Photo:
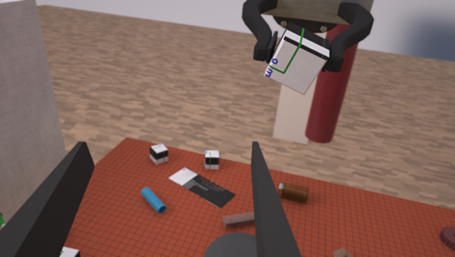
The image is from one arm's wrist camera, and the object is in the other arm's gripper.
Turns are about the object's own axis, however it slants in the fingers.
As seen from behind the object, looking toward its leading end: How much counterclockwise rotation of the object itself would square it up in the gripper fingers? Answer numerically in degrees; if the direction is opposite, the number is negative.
-18
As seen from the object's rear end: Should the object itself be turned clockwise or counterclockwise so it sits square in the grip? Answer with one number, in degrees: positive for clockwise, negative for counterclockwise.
18
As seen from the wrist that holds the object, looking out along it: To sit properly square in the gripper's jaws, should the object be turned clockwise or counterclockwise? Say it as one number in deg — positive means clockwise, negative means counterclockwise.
18
